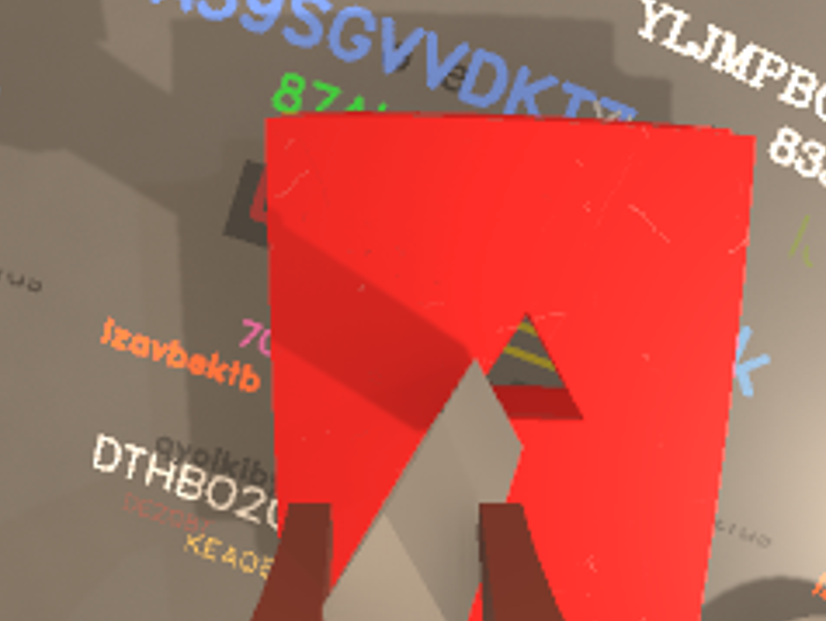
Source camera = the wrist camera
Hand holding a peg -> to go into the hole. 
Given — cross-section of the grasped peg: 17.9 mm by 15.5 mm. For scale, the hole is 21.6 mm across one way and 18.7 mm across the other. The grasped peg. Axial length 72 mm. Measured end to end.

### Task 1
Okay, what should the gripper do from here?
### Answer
Tilt the peg's back end 9° to the right and 3° away from the viewer, pivoting on its leading end. Move the peg 9 mm to the right and 4 mm toward the viewer. Then guide it straight in.
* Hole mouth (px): [523, 384]
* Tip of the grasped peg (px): [473, 415]
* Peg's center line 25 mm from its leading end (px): [450, 461]
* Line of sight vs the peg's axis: 19°
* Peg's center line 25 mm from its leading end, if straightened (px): [476, 467]
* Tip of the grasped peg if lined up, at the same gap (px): [524, 389]
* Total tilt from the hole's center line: 9°
